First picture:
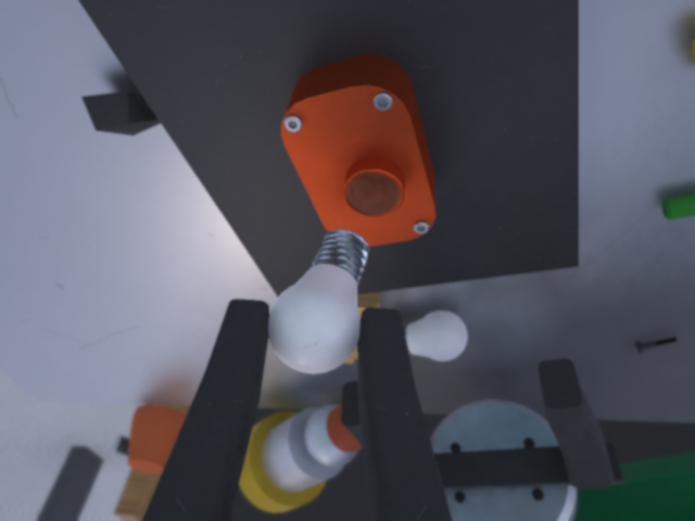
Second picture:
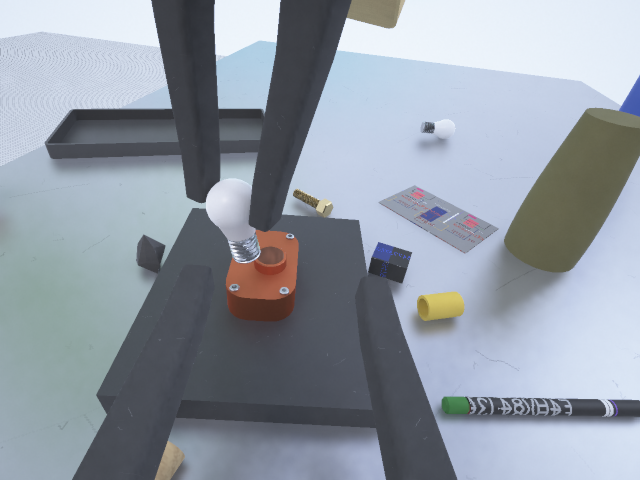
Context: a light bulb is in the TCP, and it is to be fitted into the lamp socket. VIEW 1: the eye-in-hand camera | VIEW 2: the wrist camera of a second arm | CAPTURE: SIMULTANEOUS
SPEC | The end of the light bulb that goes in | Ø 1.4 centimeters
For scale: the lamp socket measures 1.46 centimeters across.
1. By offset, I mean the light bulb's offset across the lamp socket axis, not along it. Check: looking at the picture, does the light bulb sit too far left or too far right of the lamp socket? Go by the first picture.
Too far left
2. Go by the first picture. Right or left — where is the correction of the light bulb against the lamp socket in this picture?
Right
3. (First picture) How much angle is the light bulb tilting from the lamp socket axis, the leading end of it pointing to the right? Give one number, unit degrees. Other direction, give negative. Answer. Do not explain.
10
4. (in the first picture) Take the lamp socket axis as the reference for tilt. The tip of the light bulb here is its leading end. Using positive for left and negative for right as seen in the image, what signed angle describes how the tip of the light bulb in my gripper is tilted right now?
-10°
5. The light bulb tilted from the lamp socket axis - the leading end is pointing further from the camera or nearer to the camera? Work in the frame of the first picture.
nearer
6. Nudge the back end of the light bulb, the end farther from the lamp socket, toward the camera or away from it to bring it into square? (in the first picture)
Toward the camera
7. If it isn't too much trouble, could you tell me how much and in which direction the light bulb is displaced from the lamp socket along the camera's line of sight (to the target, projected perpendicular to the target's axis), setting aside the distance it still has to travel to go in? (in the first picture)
13.3 mm away from the camera
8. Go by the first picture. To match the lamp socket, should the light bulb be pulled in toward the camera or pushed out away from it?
Pulled in
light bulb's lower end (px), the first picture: (347, 244)
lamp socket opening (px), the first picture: (373, 194)
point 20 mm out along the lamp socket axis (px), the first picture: (368, 245)
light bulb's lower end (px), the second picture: (247, 255)
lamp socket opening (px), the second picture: (270, 255)
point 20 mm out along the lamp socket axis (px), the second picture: (270, 224)
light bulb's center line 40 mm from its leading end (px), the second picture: (227, 183)
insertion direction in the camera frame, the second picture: [-0.08, 0.79, 0.61]
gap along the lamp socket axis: 7.7 mm
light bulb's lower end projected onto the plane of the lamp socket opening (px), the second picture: (247, 266)
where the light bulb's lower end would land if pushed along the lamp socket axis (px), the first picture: (349, 226)
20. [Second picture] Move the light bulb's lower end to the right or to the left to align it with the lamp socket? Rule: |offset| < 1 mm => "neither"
right
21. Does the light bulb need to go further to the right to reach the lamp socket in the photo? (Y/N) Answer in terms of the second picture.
Y
